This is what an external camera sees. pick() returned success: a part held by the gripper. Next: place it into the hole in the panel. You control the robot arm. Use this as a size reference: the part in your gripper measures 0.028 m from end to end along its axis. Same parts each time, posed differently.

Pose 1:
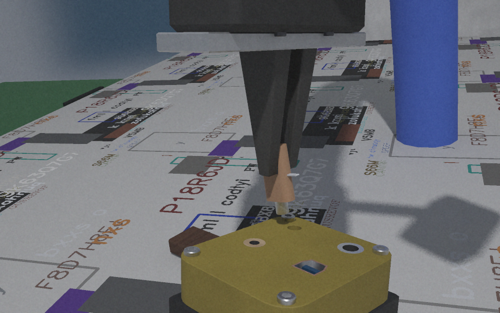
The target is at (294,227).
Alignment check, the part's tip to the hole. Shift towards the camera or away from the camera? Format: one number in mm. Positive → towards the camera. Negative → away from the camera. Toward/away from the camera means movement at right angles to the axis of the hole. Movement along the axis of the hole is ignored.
0.7
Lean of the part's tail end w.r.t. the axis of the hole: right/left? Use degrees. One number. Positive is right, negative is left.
-10
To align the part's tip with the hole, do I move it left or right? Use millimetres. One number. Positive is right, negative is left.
5.0
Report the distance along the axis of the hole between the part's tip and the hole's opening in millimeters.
5.7 mm

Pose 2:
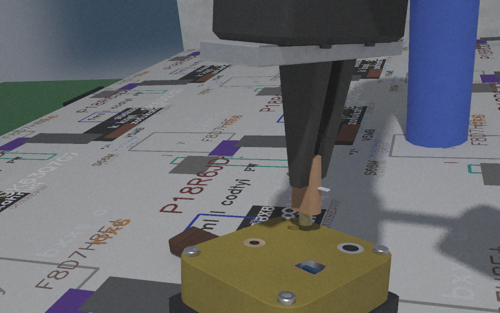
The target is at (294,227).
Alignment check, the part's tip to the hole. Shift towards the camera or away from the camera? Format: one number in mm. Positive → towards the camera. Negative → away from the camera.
-3.1
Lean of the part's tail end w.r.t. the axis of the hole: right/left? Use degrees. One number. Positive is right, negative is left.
-2
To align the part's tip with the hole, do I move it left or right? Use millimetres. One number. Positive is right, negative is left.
-4.4
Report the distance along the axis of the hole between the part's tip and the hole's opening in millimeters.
3.1 mm

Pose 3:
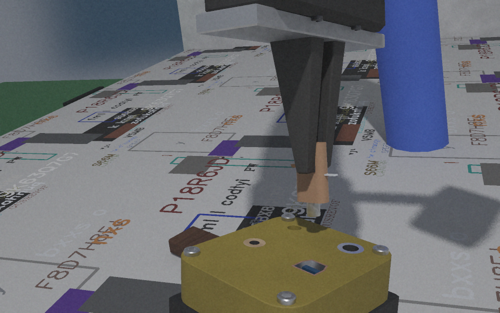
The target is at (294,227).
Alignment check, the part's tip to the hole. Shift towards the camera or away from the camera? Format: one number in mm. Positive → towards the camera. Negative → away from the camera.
-9.2
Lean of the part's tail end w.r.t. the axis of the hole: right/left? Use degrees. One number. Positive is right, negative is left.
-5
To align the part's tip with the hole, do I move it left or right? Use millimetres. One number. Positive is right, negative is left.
-7.3
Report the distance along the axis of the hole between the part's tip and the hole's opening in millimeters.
9.0 mm

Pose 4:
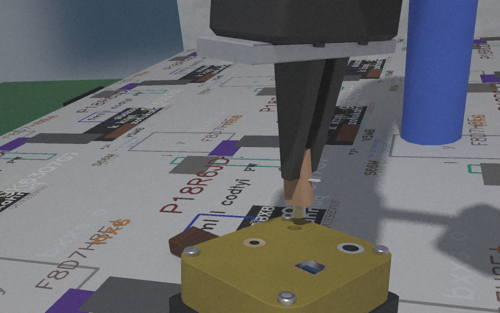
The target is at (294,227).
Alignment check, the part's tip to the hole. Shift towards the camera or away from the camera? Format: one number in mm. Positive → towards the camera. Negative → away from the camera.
2.4
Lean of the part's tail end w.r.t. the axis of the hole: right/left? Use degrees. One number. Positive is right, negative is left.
-5
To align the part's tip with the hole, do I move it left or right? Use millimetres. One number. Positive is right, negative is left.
-1.9
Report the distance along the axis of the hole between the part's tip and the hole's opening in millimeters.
3.9 mm

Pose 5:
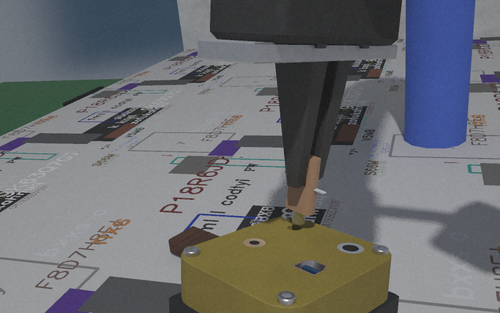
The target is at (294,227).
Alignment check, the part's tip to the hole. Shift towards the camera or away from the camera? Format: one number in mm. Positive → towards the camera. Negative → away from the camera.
-0.3
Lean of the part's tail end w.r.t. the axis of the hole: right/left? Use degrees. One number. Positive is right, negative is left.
4
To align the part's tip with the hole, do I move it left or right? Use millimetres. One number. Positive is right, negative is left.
-1.4
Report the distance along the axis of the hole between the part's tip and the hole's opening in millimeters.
2.4 mm

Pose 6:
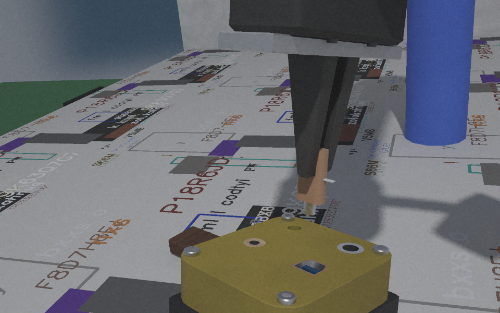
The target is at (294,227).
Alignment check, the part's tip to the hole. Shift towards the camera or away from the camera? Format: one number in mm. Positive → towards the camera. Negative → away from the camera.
9.2
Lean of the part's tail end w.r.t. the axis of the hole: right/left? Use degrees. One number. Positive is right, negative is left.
2
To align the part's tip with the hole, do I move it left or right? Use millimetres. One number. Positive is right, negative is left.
-5.8
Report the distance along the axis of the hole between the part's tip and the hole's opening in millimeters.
3.1 mm

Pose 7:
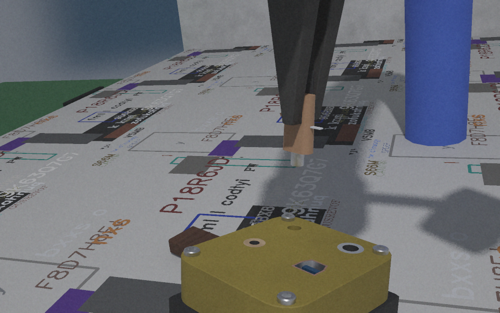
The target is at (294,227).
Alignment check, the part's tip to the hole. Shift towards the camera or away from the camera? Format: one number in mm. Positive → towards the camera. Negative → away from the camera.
0.0
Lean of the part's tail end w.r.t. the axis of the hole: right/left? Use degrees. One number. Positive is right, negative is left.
0
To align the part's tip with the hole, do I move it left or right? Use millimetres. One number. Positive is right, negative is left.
0.0
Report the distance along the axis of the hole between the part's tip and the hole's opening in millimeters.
26.3 mm

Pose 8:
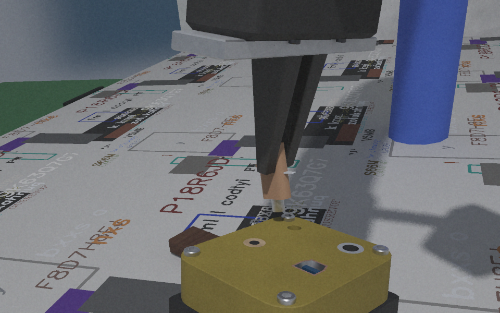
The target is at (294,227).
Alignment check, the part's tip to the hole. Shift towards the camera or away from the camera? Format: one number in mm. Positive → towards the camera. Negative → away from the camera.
4.2
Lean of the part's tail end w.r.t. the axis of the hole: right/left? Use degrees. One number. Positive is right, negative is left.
-9
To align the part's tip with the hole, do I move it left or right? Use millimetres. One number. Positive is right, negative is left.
6.6
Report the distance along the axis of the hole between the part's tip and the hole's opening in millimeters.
5.4 mm
